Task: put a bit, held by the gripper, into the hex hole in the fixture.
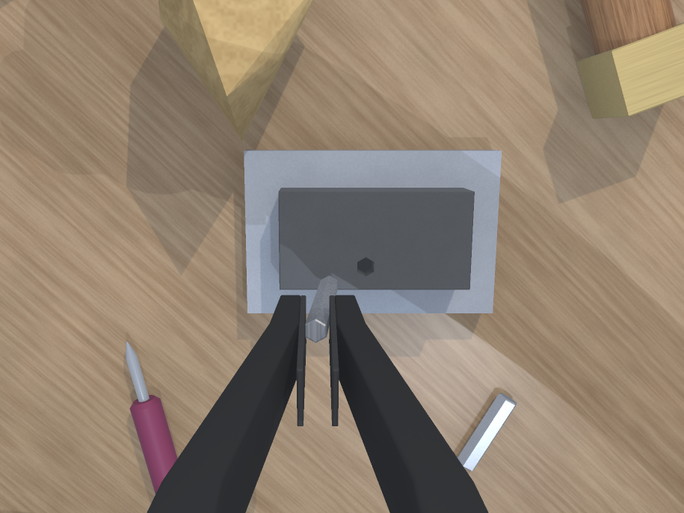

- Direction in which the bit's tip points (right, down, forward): [0.08, -0.21, 0.97]
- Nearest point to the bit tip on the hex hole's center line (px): (367, 271)
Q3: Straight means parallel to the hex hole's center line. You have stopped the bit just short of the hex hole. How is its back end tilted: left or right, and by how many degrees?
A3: Left, 4.7°
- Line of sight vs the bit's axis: 13.4°
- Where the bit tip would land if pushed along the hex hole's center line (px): (328, 279)
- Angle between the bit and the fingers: 10.9°
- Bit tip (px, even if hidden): (329, 284)
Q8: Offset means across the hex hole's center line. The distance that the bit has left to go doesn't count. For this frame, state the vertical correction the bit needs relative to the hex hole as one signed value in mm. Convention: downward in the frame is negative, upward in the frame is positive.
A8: +4.9 mm
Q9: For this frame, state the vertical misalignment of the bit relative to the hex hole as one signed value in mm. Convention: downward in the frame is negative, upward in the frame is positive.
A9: -4.9 mm
